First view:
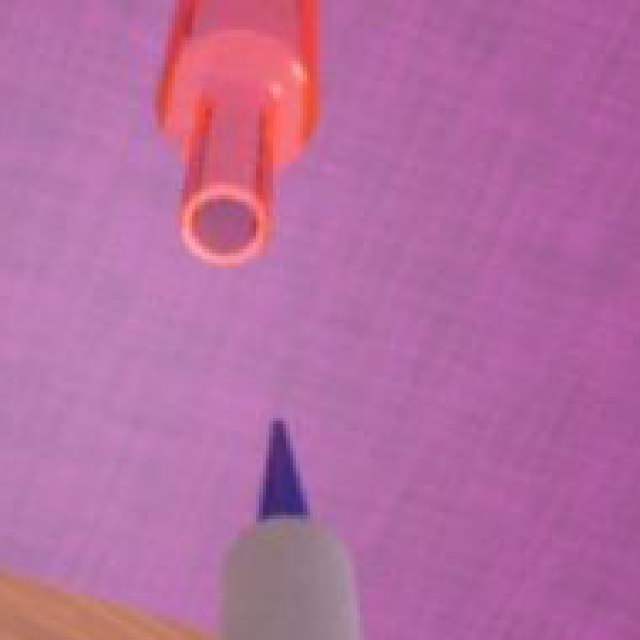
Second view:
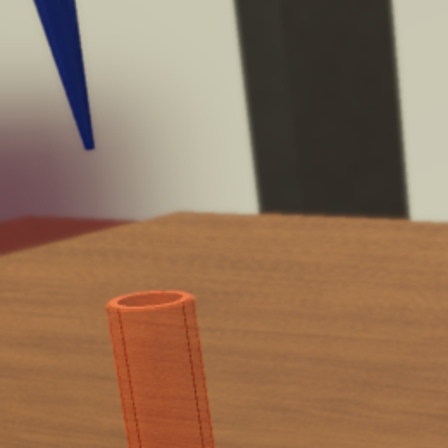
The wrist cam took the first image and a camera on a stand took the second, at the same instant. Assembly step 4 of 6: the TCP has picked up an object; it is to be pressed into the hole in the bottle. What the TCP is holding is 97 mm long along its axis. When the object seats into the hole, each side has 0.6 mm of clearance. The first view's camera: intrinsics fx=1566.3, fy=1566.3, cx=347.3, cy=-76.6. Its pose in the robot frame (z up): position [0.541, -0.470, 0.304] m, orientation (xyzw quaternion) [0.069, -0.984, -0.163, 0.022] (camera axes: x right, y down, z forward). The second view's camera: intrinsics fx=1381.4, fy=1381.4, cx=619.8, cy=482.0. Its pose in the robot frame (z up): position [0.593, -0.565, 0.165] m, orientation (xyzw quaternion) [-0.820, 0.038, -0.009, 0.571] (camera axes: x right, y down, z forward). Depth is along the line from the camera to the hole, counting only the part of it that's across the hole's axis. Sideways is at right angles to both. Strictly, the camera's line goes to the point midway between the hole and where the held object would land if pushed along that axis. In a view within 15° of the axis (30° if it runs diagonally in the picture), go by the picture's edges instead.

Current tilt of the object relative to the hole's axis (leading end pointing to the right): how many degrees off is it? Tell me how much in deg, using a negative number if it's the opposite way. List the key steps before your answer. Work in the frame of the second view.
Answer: Leading end at (90, 149)
20 mm back along its center line: (56, 9)
If it were straight, that would be at (67, 6)
The difference has a component of 10.5 px to the left
At about 7.51 px/mm, that's 10.5 / 7.51 = 1.4 mm
Its back end leans asin(1.4 / 20) = 4° that way, so its leading end points to the right
Answer: 4

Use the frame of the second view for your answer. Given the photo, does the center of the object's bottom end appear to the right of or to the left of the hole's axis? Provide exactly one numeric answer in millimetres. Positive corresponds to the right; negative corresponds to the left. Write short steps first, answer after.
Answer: Leading end at (90, 149), hole at (149, 299)
Gap along the axis ≈ 19.7 mm
Pushed straight in, it lands at (110, 280)
Its miss has a component of 35.7 px to the left
Scale that way ≈ 7.12 px/mm
Offset = 35.7 / 7.12 = 5.0 mm
Answer: -5.0

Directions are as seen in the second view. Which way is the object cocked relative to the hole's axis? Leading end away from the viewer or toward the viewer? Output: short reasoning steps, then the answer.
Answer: If it were straight, the object would be seen about 84° from end-on
It's seen about 75° from end-on
Its back end leans 84 - 75 = 9° toward the viewer, so its leading end points away from the viewer
Answer: away

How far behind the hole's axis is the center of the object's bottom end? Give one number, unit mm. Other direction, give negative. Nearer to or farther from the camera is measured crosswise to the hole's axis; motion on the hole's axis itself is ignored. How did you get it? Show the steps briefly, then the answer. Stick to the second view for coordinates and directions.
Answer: The second view: leading end at (90, 149), hole at (149, 299)
The first view: leading end at (278, 425), hole at (224, 225)
Let g be the gap along the axis, d the offset away from the second view's camera, and s the offset to the right in the second view
s ≈ -5.0 mm
In the second view it looks 22.7 mm out along the axis: 0.98 g + 0.2 d = 22.7
In the first view it looks 23.2 mm out along the axis: 0.5 g + 0.84 d + 0.22 s = 23.2
Solving: g = 19.6 mm, d = 17.2 mm
Answer: 17.2
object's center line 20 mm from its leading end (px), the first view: (283, 511)
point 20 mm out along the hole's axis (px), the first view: (215, 311)
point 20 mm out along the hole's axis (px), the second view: (128, 157)
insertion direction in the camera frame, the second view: [0.03, 0.94, 0.35]
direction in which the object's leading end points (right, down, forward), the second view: [0.04, 0.86, 0.51]
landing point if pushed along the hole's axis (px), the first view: (281, 333)
